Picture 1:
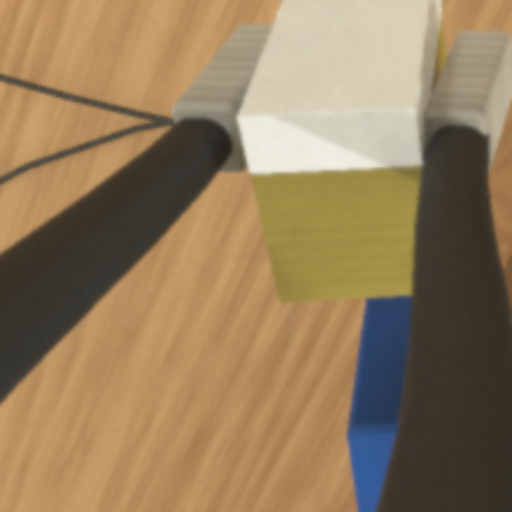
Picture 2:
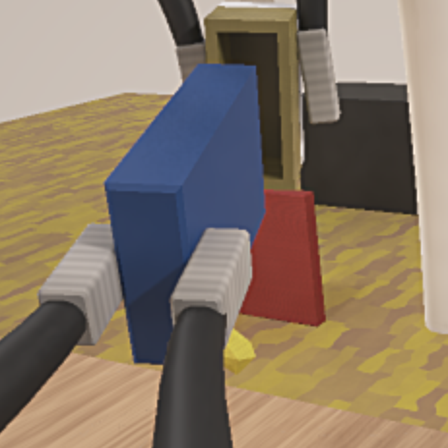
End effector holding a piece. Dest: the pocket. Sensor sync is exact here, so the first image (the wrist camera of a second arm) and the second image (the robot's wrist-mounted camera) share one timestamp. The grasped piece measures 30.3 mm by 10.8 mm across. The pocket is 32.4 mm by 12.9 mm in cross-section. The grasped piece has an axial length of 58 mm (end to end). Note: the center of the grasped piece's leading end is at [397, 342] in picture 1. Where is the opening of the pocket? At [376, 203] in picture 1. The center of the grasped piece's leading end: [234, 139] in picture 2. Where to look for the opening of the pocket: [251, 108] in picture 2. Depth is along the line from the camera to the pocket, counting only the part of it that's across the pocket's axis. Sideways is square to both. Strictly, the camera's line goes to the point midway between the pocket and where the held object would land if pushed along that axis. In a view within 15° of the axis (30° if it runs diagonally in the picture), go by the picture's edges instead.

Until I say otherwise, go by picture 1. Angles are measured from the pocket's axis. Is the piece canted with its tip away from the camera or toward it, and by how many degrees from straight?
Tip toward the camera, 6°

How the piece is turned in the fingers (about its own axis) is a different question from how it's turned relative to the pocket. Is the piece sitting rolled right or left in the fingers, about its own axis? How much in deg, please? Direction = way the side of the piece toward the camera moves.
0°

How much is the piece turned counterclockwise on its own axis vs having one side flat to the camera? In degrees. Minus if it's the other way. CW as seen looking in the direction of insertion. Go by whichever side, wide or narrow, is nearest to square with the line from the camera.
+8

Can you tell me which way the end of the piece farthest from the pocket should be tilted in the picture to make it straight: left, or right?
Right

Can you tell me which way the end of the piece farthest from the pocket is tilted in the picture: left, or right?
Left
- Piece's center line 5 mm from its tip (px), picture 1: [400, 365]
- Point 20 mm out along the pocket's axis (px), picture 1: [394, 318]
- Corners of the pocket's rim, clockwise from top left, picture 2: [216, 31], [277, 33], [283, 179], [226, 178]
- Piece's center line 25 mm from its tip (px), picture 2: [206, 190]
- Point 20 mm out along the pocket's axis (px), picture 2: [237, 132]
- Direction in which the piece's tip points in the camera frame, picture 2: [0.03, -0.54, 0.84]
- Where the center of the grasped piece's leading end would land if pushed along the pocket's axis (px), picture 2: [251, 109]
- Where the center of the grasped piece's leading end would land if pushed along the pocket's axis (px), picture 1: [376, 202]
